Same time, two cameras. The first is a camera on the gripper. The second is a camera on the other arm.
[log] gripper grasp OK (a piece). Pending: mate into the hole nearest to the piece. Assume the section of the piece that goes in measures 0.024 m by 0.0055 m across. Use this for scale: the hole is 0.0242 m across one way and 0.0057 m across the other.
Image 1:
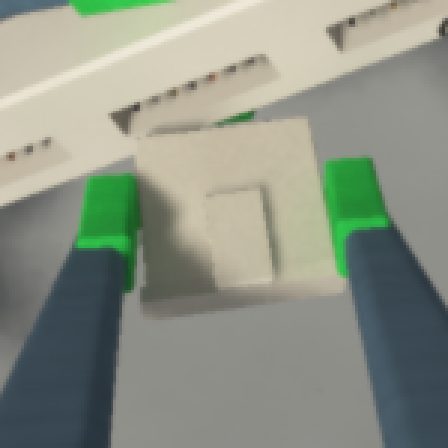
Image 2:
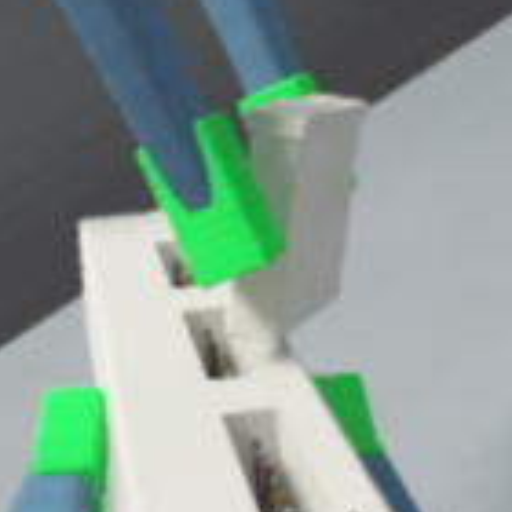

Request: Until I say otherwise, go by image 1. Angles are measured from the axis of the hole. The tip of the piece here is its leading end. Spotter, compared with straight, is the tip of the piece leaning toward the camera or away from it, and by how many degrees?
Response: Toward the camera, 9°
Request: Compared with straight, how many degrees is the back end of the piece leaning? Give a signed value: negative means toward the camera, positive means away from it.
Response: +9°
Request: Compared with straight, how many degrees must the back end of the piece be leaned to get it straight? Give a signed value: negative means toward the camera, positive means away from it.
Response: -9°
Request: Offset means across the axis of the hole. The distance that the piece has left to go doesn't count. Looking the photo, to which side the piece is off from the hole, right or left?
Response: Right
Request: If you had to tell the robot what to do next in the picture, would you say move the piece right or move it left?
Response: I'd say move it left.
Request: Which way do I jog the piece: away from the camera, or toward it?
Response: toward
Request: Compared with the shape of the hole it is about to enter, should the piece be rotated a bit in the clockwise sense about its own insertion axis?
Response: No
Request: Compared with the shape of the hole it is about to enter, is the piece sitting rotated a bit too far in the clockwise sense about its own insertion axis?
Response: Yes
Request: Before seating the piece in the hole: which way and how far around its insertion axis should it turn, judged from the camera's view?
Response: counterclockwise 28°
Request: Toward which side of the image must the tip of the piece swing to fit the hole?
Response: Right
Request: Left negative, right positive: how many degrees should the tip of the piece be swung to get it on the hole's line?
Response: 6°
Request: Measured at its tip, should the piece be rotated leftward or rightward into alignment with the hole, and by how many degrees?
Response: Rightward, 6°
